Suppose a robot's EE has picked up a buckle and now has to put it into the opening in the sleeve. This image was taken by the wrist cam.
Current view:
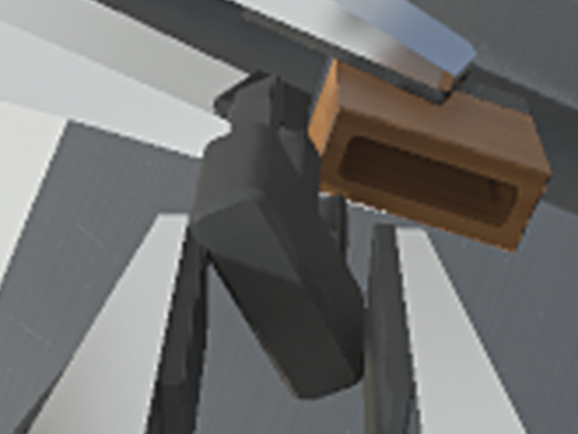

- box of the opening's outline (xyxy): [335, 132, 522, 229]

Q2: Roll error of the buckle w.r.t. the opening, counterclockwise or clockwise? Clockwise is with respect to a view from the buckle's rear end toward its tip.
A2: clockwise

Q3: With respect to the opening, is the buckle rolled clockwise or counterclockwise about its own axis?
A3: clockwise
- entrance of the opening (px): [429, 182]

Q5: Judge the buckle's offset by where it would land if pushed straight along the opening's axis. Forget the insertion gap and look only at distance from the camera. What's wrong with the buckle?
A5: Too close to the camera.

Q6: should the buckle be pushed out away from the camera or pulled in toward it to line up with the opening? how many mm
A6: pushed out away from the camera, 6.8 mm
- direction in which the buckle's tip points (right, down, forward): [0.02, -0.52, 0.85]

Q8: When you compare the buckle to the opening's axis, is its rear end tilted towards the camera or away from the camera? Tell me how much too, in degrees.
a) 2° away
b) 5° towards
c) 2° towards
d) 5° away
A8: a

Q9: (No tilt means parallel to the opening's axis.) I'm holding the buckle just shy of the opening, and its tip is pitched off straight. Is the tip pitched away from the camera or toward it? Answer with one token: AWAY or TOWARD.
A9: TOWARD
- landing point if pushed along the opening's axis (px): [293, 143]
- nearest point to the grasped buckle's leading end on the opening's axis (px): [430, 188]
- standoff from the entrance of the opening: 2.1 mm

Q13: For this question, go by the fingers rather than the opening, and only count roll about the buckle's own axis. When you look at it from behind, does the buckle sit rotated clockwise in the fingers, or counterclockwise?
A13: counterclockwise

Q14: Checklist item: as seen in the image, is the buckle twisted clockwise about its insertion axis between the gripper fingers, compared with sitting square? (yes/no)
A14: No
